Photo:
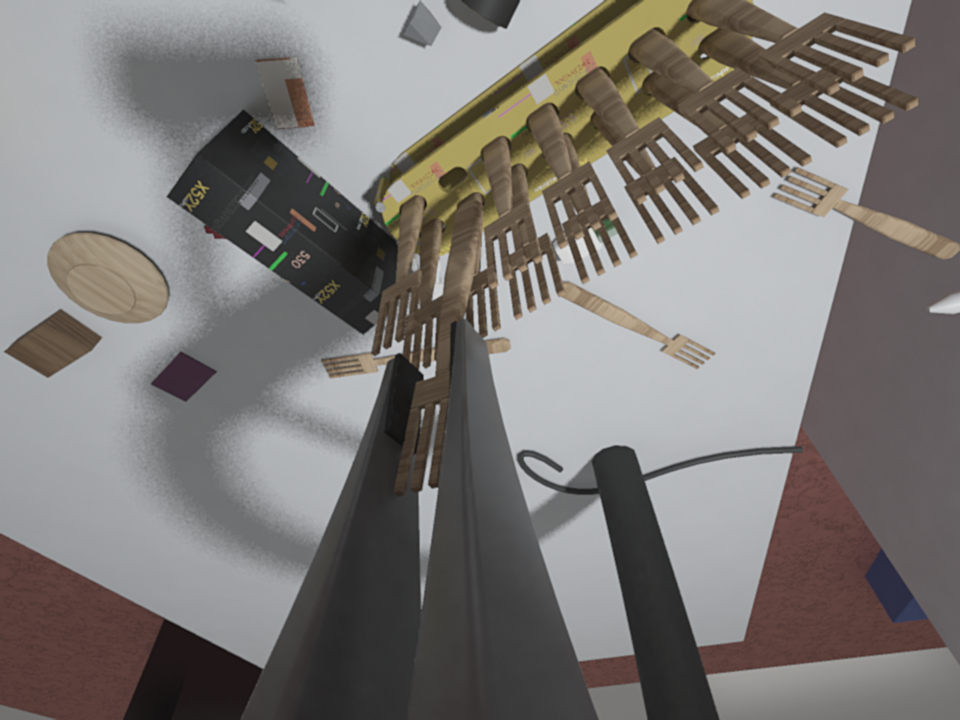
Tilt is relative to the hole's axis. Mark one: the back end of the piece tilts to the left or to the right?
left
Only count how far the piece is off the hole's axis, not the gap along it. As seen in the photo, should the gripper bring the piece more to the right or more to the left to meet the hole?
It should bring it more to the left.
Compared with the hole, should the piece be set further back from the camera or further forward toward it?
Further forward
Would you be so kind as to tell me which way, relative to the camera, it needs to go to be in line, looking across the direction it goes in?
Toward the camera
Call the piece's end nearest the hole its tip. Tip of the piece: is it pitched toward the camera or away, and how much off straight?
Toward, 4.3°
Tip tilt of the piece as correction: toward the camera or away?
As correction, the tip should be tilted 4.3° away from the camera.
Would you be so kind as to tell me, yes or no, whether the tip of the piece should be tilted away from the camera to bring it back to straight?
Yes
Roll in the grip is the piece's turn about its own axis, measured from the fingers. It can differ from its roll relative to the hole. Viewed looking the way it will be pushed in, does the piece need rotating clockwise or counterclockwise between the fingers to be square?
counterclockwise
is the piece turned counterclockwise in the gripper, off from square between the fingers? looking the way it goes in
no
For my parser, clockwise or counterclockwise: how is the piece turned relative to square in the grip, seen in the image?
clockwise
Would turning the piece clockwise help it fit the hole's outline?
No.
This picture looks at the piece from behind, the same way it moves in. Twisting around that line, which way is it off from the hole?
Clockwise.
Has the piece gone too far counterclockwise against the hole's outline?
No
